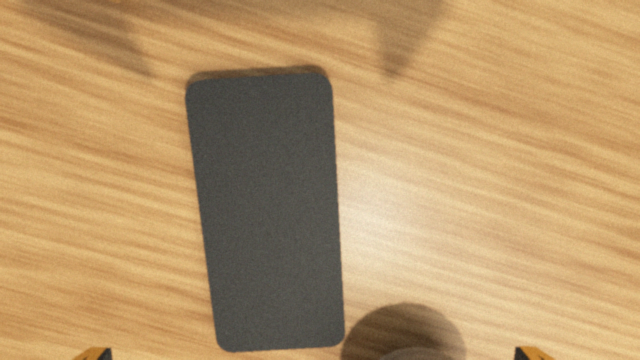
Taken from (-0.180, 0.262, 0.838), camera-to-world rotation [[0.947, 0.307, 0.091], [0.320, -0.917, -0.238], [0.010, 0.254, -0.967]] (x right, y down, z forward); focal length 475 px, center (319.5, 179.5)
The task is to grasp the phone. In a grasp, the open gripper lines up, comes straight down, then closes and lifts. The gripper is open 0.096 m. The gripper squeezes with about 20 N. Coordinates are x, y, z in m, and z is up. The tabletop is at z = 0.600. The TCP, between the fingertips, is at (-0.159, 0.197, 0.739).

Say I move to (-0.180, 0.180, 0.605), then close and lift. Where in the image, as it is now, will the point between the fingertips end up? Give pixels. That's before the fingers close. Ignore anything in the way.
(264, 211)

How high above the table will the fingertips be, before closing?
0.005 m

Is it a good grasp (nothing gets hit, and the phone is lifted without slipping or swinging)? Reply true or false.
true

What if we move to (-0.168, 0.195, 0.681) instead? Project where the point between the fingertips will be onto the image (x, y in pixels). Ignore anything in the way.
(289, 250)

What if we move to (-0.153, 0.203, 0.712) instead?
(339, 284)

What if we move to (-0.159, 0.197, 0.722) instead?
(314, 316)

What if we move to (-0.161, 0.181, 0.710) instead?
(291, 337)
